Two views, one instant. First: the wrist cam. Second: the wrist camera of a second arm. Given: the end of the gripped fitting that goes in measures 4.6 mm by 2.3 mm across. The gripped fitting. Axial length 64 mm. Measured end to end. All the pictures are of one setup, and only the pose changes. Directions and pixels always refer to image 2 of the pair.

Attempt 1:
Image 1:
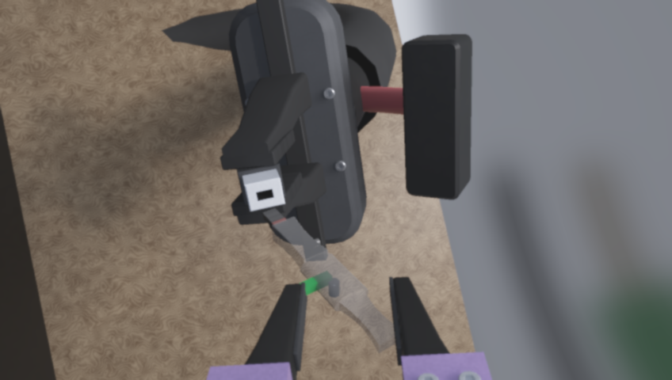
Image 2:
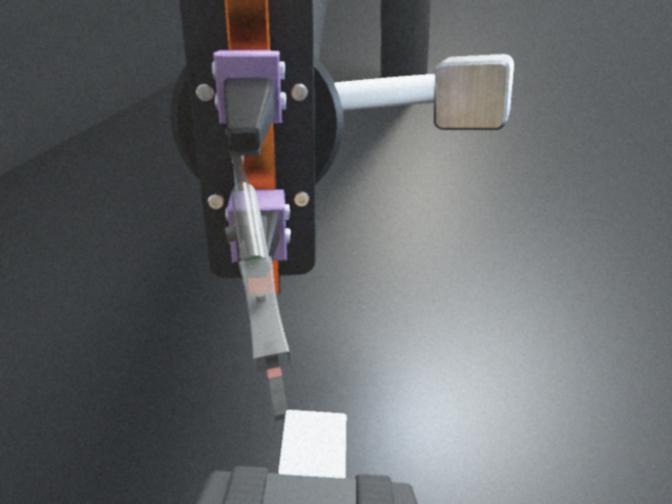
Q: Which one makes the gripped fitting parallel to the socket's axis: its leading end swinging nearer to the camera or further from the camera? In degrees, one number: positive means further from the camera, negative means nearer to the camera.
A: -19.5

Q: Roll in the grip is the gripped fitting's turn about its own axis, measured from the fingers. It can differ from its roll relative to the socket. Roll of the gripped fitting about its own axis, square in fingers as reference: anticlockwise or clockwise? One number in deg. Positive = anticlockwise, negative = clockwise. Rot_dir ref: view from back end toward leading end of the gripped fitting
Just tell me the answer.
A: -6.5

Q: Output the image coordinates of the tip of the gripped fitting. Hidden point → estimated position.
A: [282, 417]

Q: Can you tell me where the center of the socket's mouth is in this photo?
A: [315, 430]

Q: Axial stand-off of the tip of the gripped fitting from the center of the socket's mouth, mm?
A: 2.1 mm

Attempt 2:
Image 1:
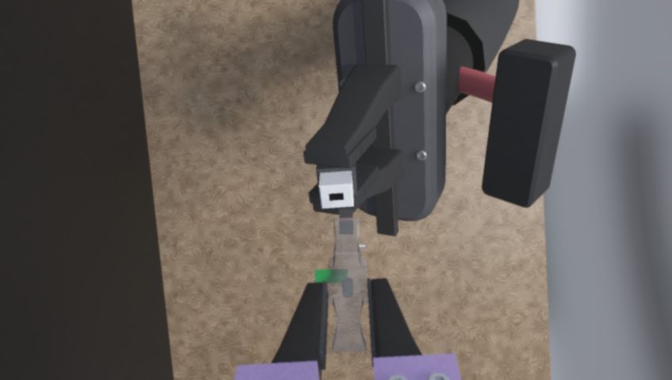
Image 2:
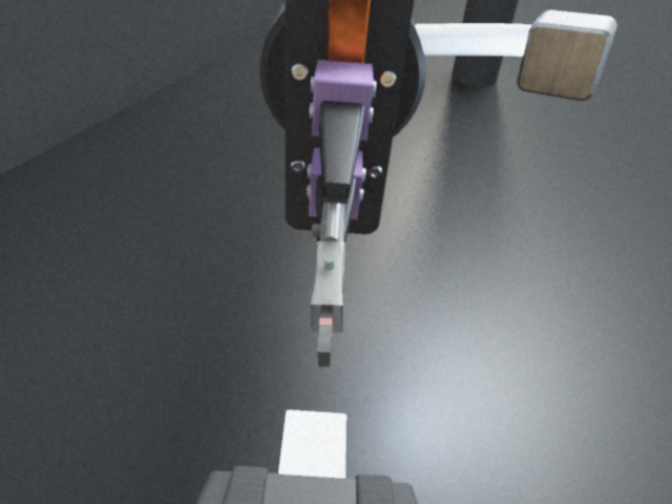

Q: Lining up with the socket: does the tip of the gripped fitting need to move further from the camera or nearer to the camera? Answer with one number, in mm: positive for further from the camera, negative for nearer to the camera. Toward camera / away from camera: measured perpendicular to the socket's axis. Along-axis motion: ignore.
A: 3.5

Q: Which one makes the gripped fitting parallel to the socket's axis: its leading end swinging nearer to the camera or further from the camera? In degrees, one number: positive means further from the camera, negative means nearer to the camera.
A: -0.7

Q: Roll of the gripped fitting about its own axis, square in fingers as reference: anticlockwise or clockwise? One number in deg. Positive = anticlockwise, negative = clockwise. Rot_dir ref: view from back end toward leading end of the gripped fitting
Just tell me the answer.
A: -3.9

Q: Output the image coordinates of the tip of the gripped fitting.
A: [324, 359]

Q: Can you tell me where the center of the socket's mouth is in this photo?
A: [315, 430]

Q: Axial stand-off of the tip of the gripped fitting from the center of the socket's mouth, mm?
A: 12.0 mm
